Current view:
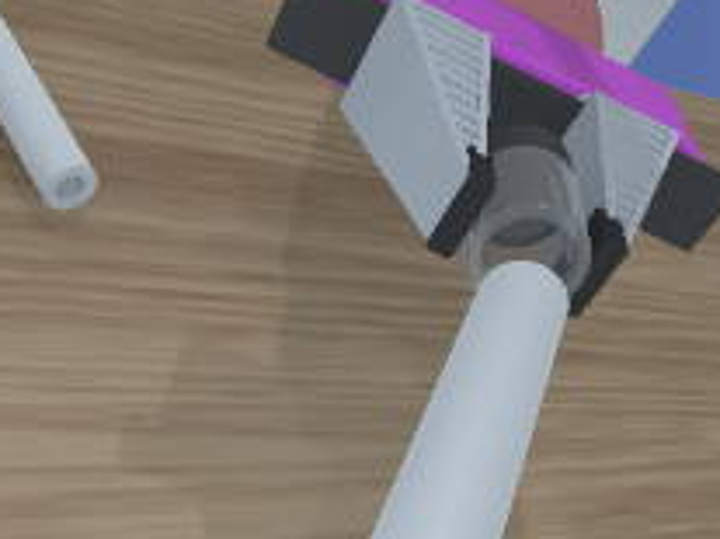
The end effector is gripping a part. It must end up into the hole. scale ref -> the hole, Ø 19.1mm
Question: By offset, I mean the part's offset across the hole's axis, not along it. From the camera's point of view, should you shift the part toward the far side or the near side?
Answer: The near side

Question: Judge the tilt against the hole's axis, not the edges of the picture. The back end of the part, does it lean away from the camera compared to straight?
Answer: No

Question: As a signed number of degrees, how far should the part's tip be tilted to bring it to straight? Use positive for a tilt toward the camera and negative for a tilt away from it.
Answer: +5°

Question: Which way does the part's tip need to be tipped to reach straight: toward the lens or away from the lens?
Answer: Toward the lens, by 5°.

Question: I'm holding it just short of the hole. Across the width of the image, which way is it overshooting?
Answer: To the left.

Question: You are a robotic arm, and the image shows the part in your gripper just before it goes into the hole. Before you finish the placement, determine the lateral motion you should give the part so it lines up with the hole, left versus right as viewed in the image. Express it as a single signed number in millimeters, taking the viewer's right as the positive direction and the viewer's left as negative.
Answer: +2.0 mm

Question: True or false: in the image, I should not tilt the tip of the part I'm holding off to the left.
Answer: False
